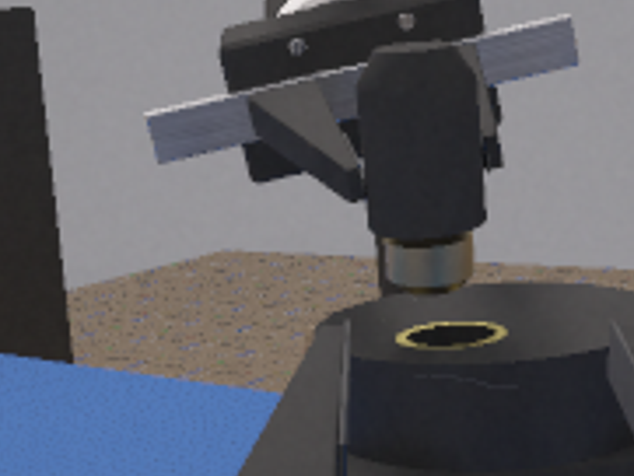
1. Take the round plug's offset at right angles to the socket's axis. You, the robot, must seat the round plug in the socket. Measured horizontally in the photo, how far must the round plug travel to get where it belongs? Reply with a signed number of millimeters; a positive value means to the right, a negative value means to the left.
+3.3 mm
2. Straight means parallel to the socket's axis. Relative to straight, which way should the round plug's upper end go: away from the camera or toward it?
Its upper end should go away from the camera.
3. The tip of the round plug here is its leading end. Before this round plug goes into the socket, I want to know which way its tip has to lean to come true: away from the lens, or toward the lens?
Toward the lens
